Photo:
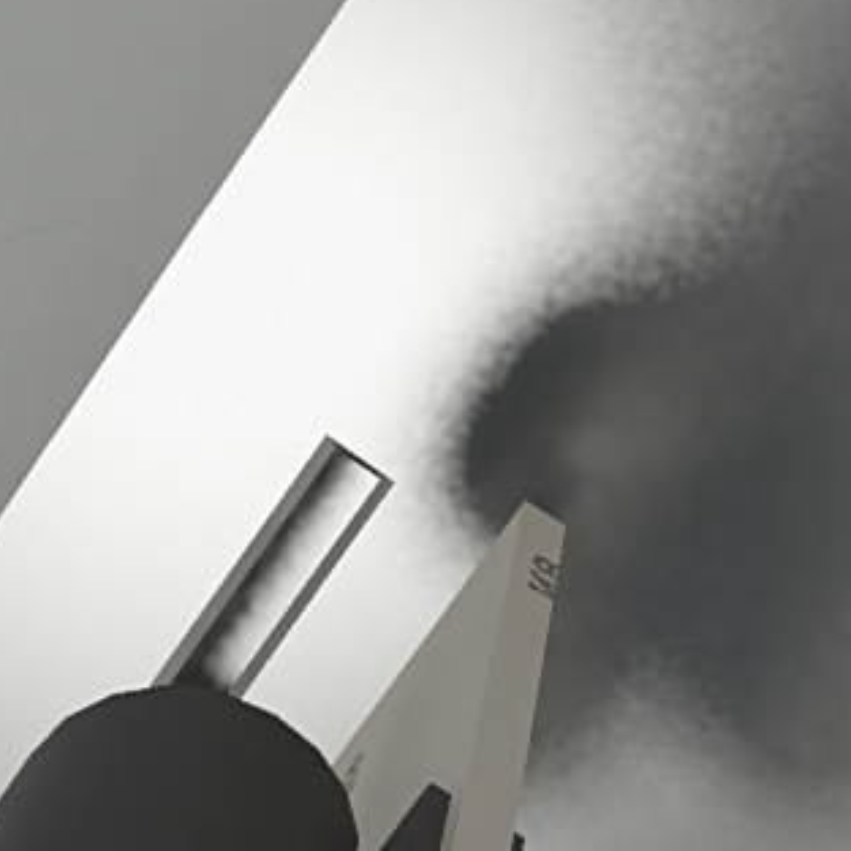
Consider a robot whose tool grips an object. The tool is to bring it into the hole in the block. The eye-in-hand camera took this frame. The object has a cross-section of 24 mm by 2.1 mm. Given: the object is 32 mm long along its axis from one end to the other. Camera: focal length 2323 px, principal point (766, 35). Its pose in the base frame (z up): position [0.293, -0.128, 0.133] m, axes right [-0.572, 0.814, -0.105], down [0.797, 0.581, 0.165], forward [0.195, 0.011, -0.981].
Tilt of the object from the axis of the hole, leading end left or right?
left

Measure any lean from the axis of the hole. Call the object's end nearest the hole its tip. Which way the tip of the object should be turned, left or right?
It should be turned to the right.

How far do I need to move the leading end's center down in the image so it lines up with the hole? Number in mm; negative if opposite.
0

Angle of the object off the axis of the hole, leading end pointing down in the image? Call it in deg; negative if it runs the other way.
-6

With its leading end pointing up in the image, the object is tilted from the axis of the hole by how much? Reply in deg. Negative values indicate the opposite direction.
6

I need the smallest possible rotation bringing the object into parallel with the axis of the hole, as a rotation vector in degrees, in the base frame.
[8, -1, 0]

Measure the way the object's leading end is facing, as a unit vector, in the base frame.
[-0.02, -0.15, -0.99]

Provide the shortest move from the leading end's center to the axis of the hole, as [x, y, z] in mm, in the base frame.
[5.3, -8.0, 0.0]

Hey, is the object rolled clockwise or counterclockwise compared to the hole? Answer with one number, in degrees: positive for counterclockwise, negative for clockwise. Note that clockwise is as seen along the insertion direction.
0

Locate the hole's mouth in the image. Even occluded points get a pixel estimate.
(211, 669)

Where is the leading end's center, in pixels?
(397, 713)

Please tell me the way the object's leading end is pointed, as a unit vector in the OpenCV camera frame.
[-0.01, -0.26, 0.97]

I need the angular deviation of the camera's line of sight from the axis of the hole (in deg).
31°

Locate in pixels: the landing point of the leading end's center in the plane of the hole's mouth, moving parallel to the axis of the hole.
(414, 684)
